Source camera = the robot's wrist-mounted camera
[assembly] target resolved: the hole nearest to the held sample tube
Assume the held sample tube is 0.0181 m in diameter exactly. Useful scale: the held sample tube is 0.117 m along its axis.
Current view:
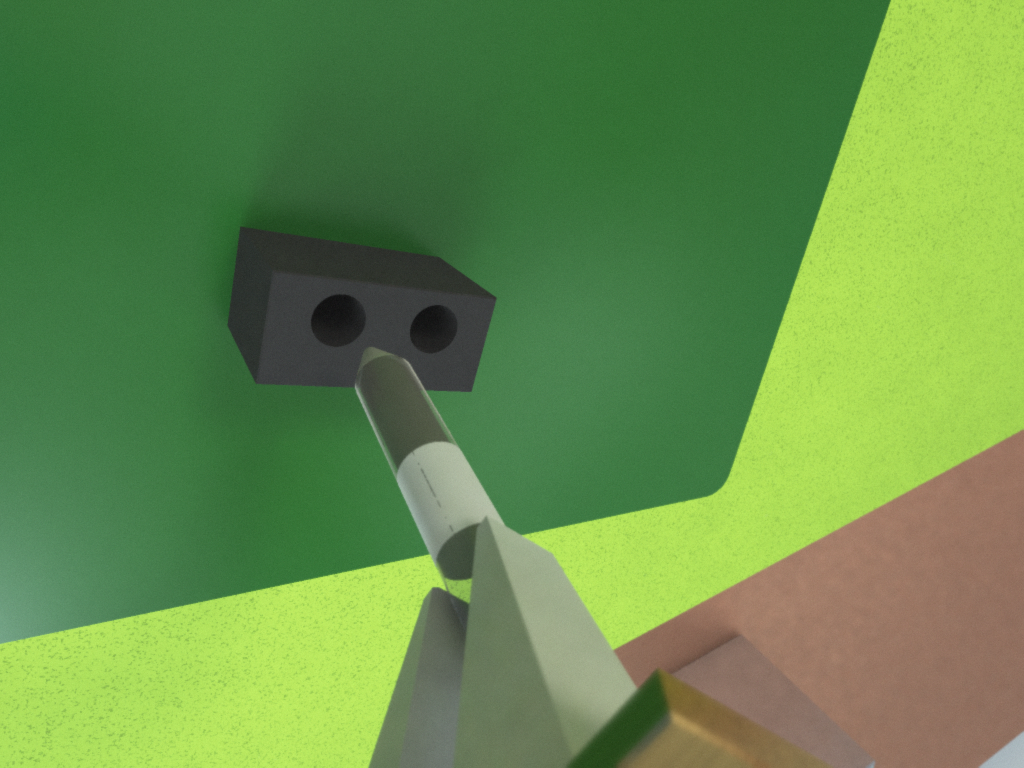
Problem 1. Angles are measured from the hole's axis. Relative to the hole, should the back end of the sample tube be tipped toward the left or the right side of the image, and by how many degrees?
Toward the right side, 4.4 degrees

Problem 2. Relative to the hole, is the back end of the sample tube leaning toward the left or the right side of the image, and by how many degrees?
Toward the left side, 4.4 degrees

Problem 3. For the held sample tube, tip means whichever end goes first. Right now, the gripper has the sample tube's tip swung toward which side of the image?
Right

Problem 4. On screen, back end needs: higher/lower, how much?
Higher, 7.0°

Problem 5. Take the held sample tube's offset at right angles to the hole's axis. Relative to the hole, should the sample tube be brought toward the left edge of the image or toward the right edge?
It should be brought toward the left edge.

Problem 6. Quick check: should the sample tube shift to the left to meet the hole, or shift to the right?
It should shift to the left.

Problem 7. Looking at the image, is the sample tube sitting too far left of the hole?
No

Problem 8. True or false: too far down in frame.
True

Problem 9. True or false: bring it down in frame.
False

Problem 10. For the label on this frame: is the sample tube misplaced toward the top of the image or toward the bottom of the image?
Bottom
